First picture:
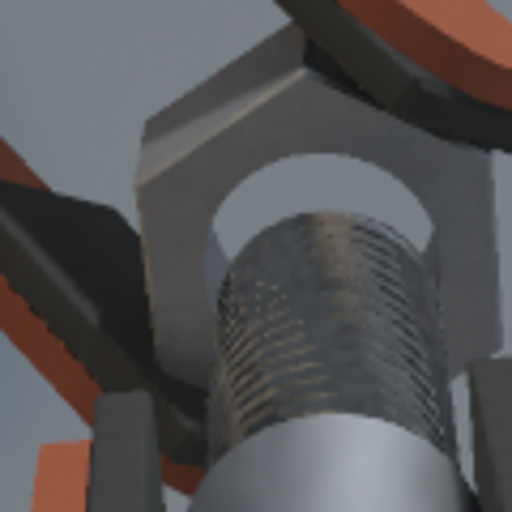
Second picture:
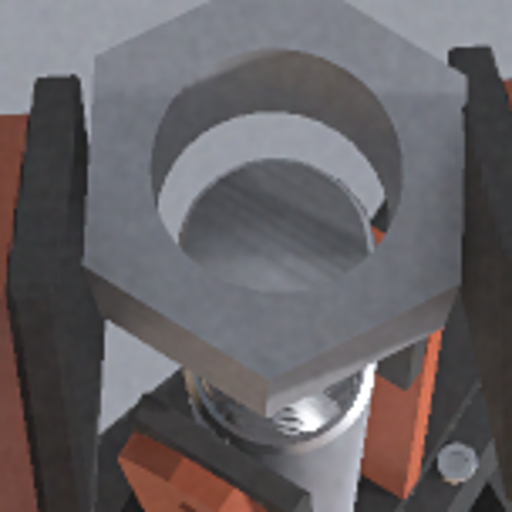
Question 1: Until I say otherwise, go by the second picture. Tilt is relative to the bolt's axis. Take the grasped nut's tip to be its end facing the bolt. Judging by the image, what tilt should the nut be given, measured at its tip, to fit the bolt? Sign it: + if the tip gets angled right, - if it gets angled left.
2°
